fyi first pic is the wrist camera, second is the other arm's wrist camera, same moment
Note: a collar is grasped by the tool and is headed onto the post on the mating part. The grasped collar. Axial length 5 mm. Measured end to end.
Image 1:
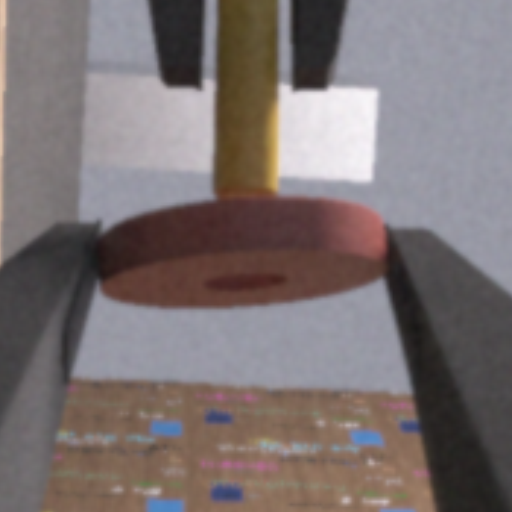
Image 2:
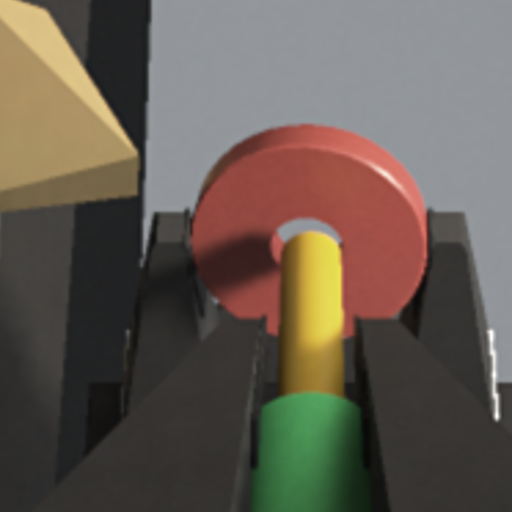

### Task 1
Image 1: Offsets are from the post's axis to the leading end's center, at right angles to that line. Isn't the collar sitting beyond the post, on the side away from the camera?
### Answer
No
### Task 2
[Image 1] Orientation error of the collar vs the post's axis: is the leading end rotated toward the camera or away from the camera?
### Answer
away
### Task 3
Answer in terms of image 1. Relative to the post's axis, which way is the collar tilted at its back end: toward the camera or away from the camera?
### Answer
toward
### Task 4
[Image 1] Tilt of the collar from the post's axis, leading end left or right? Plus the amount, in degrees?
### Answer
left, 5 degrees
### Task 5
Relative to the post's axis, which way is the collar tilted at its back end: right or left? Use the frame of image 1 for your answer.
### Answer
right
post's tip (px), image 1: [245, 199]
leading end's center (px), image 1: [240, 232]
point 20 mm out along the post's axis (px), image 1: [242, 388]
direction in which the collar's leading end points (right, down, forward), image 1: [-0.07, -0.93, 0.35]
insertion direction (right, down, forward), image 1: [0.02, -0.95, 0.31]
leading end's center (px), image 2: [307, 248]
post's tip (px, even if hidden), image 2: [310, 251]
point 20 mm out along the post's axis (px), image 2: [310, 161]
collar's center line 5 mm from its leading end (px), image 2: [310, 226]
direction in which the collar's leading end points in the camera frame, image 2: [-0.09, 0.51, -0.86]
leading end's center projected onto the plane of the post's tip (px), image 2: [307, 268]
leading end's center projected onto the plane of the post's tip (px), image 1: [241, 194]
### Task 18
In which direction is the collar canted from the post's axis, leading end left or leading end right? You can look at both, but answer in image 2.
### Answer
left
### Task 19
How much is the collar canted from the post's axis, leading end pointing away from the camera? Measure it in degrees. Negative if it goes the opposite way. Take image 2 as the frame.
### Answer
-3
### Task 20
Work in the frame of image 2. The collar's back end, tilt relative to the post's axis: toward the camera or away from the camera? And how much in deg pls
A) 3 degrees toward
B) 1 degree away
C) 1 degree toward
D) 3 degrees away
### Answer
D
